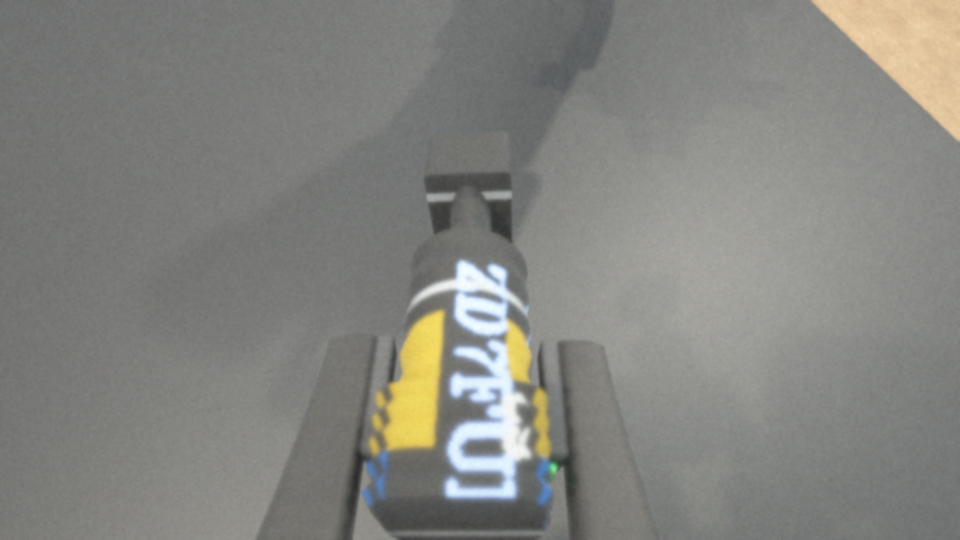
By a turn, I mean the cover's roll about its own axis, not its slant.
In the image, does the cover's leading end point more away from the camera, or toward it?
away
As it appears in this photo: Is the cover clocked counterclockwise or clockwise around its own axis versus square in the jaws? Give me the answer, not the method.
counterclockwise
